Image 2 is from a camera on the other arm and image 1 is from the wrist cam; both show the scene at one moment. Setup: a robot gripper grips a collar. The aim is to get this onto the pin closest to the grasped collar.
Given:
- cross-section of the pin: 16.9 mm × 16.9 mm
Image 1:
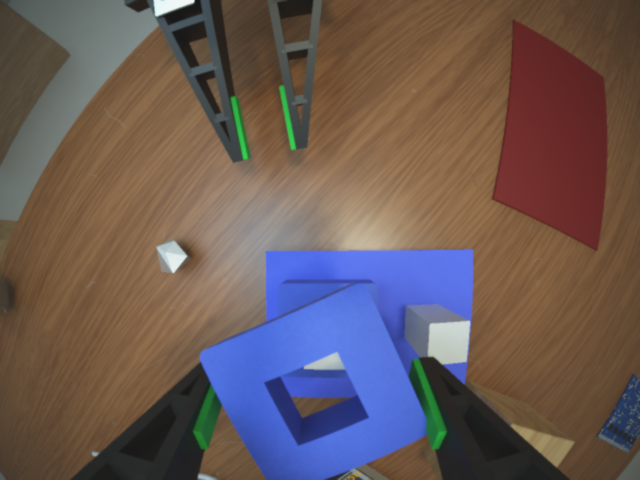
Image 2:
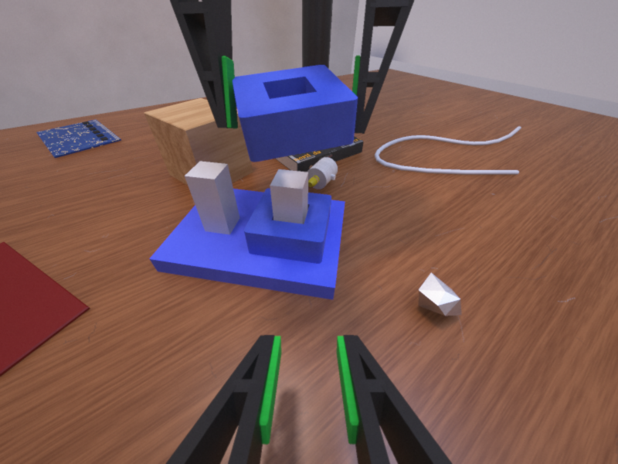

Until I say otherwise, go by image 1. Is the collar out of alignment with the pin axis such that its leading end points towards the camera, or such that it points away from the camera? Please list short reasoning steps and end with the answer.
If it were straight, the collar would be seen about 24° from end-on
It's seen about 18° from end-on
Its rear end leans 24 - 18 = 6° towards the camera, so its leading end points away from the camera
Answer: Away

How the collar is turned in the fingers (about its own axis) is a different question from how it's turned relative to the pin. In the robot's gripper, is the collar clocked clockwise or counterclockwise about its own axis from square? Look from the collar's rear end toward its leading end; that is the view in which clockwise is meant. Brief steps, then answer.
Across its leading end, its midline runs from [251, 405] to [386, 348]
Square in the fingers, that would run from [243, 377] to [391, 377]
So it's rolled about 25° counterclockwise
Answer: Counterclockwise

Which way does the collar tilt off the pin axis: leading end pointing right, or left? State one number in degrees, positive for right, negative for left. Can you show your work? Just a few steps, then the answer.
Leading end at [317, 380]
10 mm back along its center line: [317, 391]
If it were straight, that would be at [315, 395]
The difference has a component of 1.3 px right
At about 3.88 px/mm, that's 1.3 / 3.88 = 0.3 mm
Its rear end leans asin(0.3 / 10) = 2° that way, so its leading end points left
Answer: -2

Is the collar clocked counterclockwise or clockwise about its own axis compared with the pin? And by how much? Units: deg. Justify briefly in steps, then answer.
Across its leading end, its midline runs from [251, 405] to [386, 348]
Matched to the pin, that would run from [243, 377] to [391, 377]
So it's rolled about 25° counterclockwise
Answer: Counterclockwise, 25°

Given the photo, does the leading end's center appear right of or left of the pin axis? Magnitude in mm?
Left, 1.9 mm

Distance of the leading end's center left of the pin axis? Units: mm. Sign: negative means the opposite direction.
1.9

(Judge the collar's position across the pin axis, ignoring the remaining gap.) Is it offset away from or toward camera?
Away

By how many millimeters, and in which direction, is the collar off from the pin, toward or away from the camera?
1.7 mm away from the camera

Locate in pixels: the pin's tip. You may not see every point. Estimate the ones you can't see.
[326, 348]

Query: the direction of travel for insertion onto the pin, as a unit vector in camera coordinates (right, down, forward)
[0.04, 0.03, 1.00]

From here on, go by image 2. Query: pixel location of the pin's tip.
[289, 178]

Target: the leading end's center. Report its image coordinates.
[292, 128]

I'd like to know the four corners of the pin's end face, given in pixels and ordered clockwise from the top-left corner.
[278, 169], [308, 172], [302, 189], [269, 185]

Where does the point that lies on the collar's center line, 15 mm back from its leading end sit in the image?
[289, 93]

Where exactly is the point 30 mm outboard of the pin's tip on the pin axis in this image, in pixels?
[287, 119]

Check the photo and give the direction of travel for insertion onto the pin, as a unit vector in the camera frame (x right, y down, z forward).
[-0.02, 0.73, 0.68]

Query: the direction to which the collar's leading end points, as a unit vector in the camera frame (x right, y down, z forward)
[0.05, 0.65, 0.76]

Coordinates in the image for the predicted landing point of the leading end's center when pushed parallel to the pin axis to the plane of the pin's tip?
[294, 177]

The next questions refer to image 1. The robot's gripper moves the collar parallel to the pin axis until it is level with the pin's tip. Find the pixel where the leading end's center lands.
[321, 352]

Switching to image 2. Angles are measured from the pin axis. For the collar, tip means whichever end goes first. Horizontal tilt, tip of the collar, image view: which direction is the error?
Right

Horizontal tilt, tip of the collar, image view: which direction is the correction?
Left
